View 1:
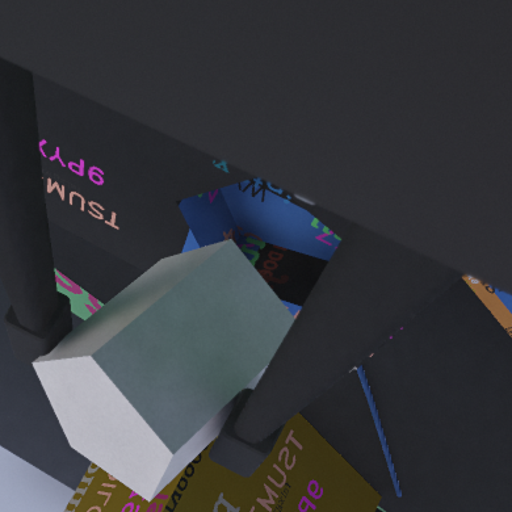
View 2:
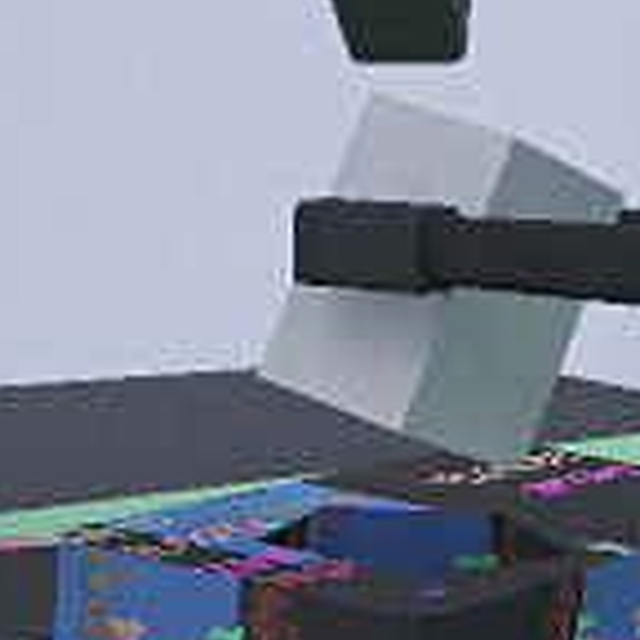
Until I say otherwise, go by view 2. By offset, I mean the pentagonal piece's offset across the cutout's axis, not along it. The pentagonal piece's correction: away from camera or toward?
Toward the camera.
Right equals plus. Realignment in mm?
5.0 mm
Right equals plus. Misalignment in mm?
-5.0 mm
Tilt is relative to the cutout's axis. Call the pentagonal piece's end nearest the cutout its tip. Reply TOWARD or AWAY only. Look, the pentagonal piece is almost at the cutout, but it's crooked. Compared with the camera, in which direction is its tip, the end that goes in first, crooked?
TOWARD
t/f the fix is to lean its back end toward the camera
true
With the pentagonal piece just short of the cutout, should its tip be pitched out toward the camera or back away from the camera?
Back away from the camera
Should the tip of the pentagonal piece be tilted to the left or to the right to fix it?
The tip should be tilted to the right.
